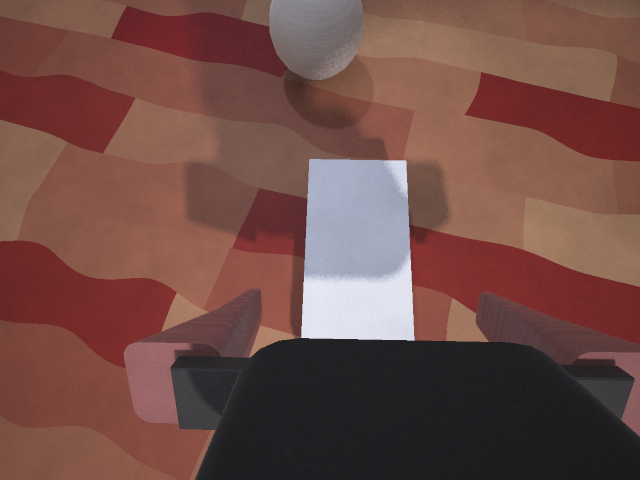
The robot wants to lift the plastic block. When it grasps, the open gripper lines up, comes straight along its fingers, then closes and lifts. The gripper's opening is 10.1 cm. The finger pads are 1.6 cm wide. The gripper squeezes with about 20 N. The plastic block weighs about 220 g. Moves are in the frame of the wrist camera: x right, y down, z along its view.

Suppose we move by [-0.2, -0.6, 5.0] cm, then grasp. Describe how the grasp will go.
It's held firmly, and lifts cleanly.
